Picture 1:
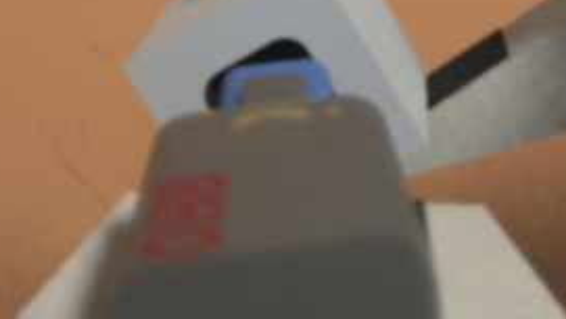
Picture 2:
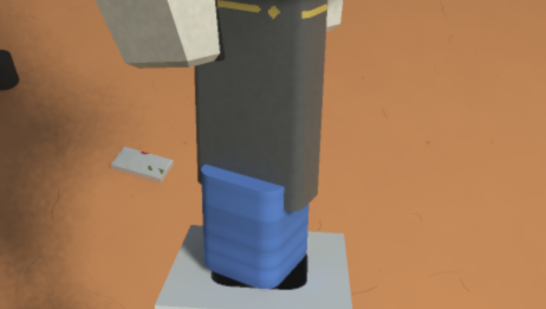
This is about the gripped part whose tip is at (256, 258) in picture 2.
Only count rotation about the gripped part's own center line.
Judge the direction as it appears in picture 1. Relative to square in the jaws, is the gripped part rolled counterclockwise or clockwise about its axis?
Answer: counterclockwise
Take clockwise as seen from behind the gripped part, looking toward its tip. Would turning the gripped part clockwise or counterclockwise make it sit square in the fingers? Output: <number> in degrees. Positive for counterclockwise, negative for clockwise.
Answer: -8
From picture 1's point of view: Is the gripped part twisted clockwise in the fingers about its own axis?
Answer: no
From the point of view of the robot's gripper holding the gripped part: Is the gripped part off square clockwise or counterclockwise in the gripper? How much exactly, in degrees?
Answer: 8 degrees counterclockwise
